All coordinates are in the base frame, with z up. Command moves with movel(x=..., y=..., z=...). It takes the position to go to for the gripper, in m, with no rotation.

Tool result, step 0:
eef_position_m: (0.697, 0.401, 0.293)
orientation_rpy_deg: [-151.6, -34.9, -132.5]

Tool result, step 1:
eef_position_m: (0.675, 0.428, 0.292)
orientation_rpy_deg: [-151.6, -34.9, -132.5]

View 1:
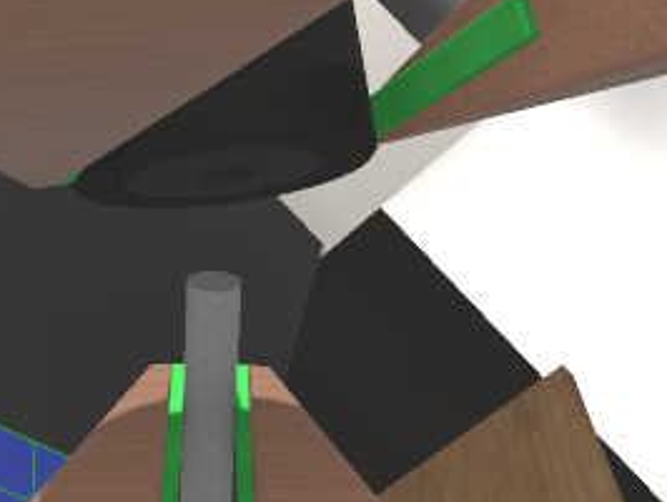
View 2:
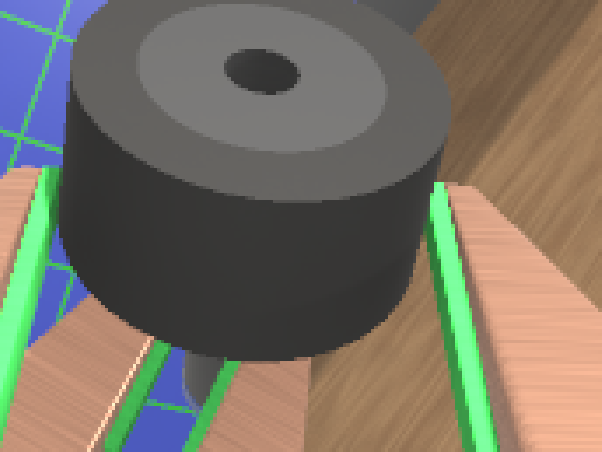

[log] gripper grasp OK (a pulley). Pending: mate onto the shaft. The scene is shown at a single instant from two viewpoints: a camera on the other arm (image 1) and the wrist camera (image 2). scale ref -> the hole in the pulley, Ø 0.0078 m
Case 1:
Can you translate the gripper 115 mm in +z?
movel(x=0.675, y=0.428, z=0.407)
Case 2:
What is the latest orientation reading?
[-151.6, -34.9, -132.5]
